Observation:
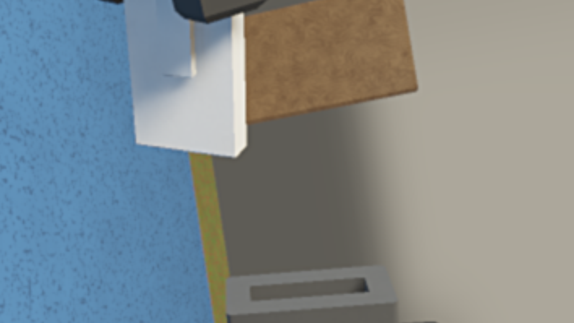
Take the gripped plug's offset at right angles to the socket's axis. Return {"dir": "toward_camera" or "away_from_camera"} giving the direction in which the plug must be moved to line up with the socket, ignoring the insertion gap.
{"dir": "toward_camera"}
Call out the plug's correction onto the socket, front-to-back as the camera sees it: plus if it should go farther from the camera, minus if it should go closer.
-18.2 mm
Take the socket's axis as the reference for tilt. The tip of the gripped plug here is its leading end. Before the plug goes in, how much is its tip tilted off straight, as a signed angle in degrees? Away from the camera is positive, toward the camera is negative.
+5°
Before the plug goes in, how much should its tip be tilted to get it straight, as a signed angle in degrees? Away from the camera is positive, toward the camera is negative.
-5°
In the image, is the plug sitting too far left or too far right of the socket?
Left
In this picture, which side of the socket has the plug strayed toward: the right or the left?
It has strayed toward the left.
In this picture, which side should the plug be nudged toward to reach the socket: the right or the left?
It should be nudged toward the right.
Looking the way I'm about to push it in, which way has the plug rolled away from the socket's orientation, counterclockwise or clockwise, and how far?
Clockwise, 22°.
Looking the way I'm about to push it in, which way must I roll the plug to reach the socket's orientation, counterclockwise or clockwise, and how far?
Counterclockwise, 22°.
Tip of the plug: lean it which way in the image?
Right
